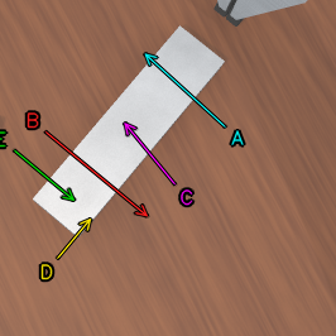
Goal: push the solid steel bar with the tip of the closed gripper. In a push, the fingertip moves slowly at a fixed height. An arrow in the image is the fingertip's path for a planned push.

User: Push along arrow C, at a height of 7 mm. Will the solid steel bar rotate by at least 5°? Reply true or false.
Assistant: false
